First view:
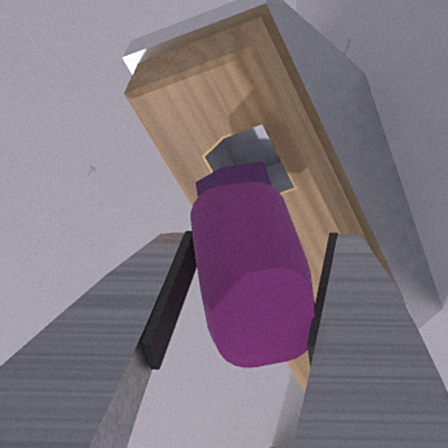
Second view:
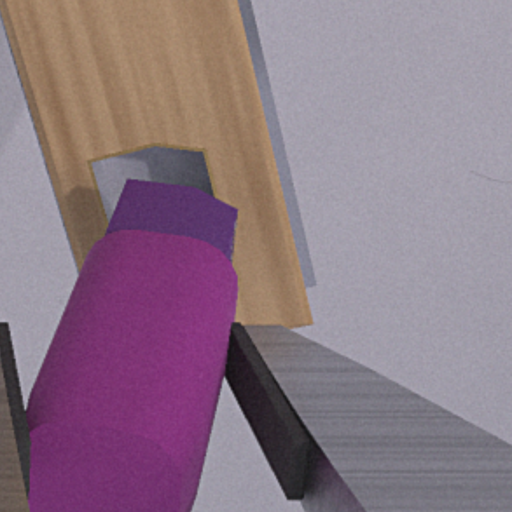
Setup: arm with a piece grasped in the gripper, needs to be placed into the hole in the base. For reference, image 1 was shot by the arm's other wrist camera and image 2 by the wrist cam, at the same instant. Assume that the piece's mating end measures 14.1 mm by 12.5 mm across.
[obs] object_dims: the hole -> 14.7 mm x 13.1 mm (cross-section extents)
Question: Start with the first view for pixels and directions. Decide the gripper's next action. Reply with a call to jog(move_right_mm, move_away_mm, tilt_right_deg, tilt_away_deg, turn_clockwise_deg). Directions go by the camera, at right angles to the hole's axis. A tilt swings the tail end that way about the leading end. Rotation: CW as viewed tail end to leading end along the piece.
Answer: jog(1.4, -1.1, -9, 11, -18)
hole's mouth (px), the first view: (247, 167)
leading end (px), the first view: (234, 201)
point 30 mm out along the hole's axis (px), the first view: (233, 254)
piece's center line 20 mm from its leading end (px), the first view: (245, 246)
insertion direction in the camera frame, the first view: [-0.08, -0.60, 0.79]
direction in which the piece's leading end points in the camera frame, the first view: [-0.28, -0.47, 0.84]
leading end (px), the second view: (178, 238)
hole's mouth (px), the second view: (159, 203)
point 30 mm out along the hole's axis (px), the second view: (172, 315)
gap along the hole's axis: 11.6 mm
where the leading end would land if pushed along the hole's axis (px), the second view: (173, 199)
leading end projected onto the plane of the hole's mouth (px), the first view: (239, 170)
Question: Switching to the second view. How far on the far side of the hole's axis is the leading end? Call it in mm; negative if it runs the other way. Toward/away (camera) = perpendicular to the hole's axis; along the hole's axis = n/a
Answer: -0.3
